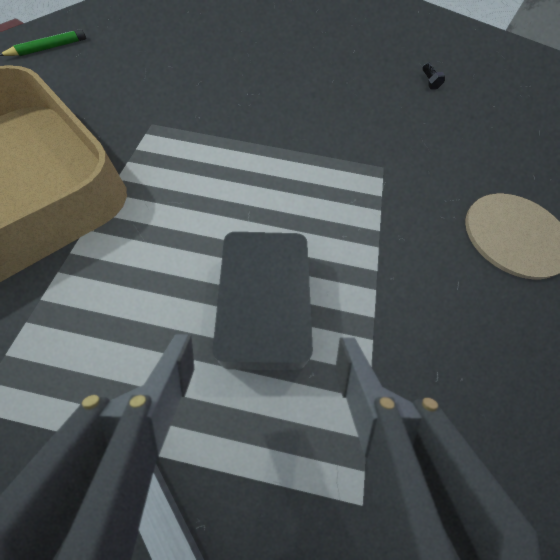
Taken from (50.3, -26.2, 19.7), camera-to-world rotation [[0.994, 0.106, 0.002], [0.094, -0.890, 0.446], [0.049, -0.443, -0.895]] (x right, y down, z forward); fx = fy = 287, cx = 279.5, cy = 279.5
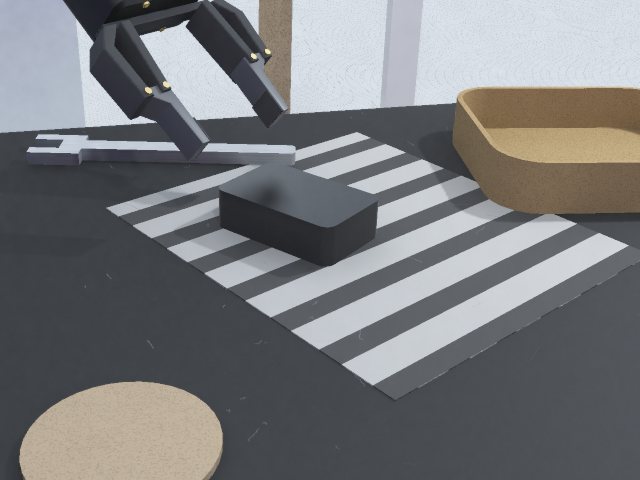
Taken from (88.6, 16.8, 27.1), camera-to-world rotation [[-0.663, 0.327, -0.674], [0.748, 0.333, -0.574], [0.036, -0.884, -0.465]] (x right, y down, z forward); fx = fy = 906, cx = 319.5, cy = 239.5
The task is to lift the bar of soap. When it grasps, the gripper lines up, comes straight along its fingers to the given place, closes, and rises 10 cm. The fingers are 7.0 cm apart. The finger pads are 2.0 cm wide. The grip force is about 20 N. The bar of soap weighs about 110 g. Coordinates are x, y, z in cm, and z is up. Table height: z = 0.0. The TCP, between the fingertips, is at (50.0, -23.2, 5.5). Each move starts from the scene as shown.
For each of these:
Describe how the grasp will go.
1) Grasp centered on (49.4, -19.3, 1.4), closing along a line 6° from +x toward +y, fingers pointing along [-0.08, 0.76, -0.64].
It's held firmly, and lifts cleanly.
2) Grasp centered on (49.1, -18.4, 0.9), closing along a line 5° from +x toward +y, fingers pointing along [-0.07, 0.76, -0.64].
It's held firmly, and lifts cleanly.
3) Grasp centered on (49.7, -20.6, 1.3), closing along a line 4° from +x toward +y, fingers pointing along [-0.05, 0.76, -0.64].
It's held firmly, and lifts cleanly.
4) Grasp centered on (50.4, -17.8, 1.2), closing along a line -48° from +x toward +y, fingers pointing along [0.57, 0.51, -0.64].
A finger hits the bar of soap on the way in.
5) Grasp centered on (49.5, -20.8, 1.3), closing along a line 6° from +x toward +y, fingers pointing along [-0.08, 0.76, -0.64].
It's held firmly, and lifts cleanly.
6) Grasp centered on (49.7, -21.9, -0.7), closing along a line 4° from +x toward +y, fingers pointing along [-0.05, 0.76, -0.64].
A finger hits the table on the way in.
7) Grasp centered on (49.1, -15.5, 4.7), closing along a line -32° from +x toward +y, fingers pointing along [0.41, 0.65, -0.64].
The fingers miss it, and close on air.
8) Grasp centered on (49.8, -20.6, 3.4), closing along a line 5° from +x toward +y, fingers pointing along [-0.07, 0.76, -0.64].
It slips out of the fingers as they lift.
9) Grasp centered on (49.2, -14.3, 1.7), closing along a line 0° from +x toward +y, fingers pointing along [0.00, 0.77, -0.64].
It's held firmly, and lifts cleanly.
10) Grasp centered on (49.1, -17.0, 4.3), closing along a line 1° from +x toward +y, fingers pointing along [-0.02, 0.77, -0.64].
The fingers miss it, and close on air.
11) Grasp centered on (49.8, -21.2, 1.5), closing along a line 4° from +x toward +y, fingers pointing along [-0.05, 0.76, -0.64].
It's held firmly, and lifts cleanly.
